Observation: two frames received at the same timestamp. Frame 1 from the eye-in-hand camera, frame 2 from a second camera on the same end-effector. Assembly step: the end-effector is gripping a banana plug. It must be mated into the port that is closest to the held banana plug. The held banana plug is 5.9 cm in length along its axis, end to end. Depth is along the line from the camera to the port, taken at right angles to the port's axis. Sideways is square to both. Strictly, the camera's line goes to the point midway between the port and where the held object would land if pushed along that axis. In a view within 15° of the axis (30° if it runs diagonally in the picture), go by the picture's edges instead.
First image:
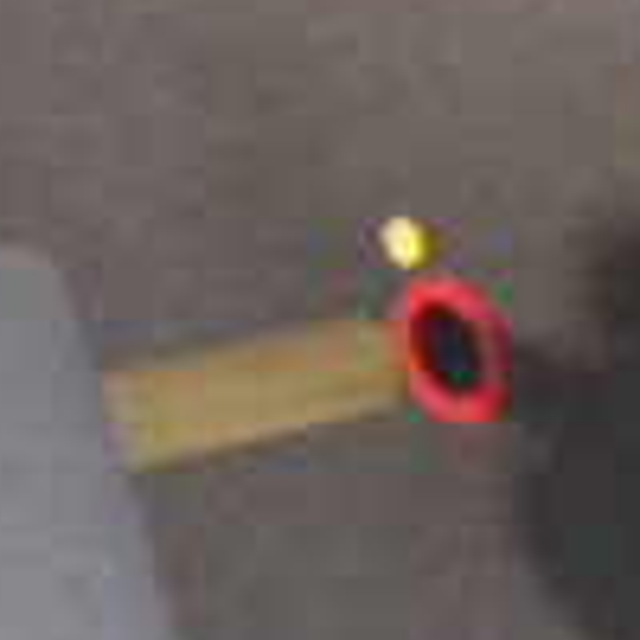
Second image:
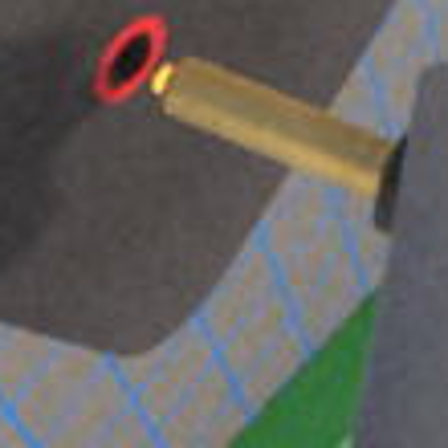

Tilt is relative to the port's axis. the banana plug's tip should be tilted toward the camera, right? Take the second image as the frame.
no

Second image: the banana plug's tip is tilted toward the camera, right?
yes

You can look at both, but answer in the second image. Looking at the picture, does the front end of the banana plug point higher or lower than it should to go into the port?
lower

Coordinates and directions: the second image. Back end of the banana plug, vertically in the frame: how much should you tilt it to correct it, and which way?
11°, down

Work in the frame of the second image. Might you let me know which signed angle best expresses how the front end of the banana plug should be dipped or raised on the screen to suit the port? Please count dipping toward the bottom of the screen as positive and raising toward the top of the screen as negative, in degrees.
-11°
